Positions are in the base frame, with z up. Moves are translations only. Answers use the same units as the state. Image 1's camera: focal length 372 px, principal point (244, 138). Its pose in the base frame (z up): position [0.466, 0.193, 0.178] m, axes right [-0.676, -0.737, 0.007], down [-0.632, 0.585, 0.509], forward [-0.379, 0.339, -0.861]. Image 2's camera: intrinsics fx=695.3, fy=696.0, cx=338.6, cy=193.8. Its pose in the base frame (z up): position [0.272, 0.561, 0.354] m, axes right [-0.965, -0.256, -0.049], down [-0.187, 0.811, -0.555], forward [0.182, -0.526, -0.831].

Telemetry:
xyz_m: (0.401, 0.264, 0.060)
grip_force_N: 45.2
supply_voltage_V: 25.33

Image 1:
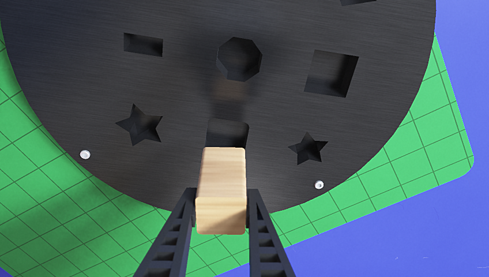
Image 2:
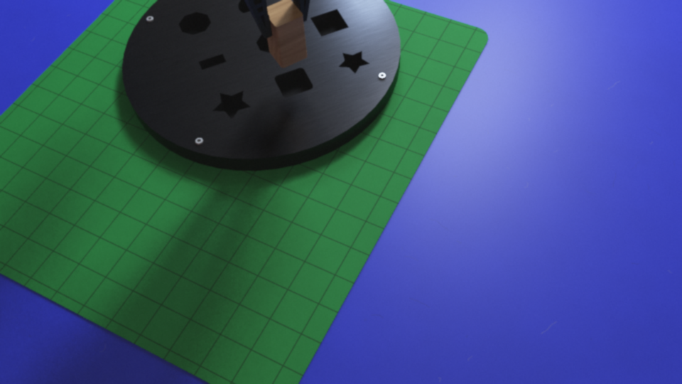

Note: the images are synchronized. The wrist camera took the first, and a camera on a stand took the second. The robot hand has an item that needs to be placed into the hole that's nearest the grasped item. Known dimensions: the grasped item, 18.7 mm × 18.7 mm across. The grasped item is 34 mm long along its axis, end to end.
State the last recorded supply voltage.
25.33 V
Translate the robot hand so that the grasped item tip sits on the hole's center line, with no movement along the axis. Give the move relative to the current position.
(-0.001, 0.001, 0.000)
